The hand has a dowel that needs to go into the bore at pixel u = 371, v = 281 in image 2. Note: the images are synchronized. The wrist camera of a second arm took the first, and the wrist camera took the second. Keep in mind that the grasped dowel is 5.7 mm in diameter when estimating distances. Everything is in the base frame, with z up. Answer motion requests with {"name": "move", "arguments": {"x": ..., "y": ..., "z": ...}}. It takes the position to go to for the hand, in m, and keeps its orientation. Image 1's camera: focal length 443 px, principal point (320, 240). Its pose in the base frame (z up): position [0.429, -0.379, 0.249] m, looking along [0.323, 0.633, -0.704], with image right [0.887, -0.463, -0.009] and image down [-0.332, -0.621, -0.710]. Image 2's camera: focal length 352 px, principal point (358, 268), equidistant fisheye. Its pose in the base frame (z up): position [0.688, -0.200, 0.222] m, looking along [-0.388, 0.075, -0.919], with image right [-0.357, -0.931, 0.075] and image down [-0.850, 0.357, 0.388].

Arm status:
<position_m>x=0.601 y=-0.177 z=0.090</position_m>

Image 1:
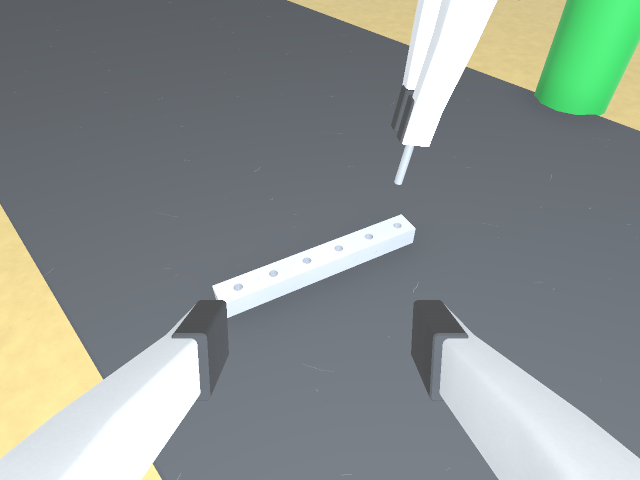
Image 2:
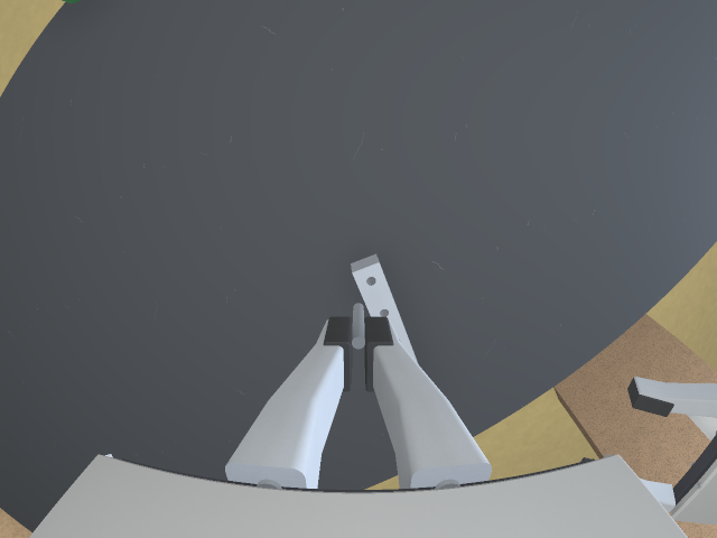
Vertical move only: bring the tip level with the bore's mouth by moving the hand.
{"name": "move", "arguments": {"x": 0.601, "y": -0.177, "z": 0.058}}
